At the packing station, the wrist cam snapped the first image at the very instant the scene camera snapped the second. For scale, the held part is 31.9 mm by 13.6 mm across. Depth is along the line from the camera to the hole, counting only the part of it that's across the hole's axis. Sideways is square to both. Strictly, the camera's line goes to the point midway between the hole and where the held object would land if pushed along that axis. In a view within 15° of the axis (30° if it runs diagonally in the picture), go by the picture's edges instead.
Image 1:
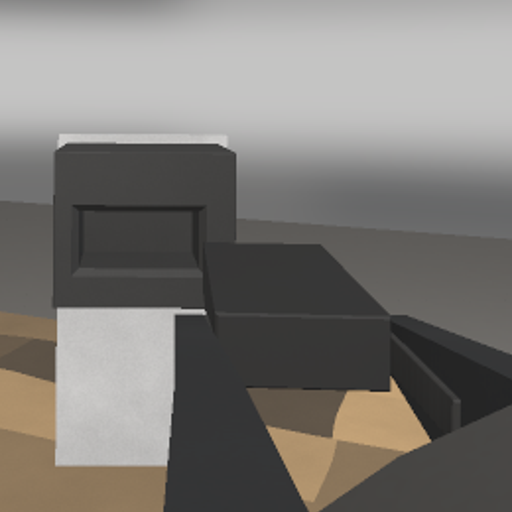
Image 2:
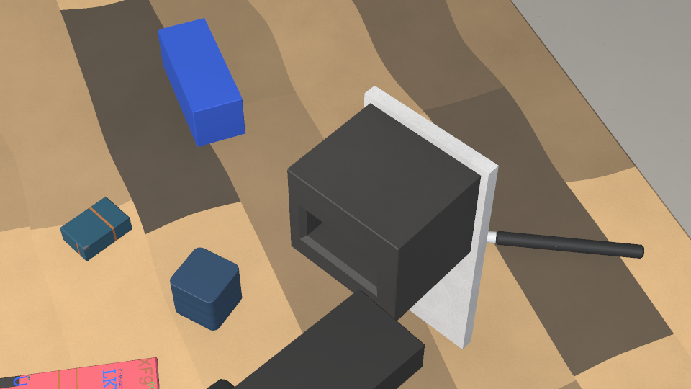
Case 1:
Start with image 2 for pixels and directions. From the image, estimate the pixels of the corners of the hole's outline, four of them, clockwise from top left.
[302, 210], [374, 263], [373, 290], [303, 238]
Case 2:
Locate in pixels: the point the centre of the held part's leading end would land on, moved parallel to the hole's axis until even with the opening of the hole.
[407, 311]
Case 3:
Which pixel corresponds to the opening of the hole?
[337, 250]
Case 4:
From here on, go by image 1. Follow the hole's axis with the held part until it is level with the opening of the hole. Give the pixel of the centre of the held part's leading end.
[256, 261]
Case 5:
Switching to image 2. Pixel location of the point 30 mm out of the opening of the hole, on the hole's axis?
[279, 301]
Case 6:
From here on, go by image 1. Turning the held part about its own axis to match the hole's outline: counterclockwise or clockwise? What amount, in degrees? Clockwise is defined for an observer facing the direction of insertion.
0°
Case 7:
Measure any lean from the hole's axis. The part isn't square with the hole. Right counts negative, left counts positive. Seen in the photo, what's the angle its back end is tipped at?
4°
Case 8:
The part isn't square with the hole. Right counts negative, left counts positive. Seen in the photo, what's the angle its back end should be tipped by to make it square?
-4°
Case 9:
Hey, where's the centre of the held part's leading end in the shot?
[261, 267]
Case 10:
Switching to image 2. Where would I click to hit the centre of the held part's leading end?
[391, 326]
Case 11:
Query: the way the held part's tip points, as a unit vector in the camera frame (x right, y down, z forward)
[0.72, -0.53, 0.44]
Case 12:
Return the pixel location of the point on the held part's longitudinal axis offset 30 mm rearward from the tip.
[328, 378]
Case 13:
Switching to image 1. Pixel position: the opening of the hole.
[139, 241]
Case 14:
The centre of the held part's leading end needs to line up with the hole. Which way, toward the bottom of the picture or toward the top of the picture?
up
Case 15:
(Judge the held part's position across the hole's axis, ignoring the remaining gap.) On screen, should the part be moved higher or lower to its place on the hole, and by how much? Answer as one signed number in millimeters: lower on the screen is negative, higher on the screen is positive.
+5.7 mm
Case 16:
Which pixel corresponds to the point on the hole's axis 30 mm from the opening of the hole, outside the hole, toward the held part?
[140, 264]
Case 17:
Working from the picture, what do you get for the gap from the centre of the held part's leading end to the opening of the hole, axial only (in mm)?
8.7 mm
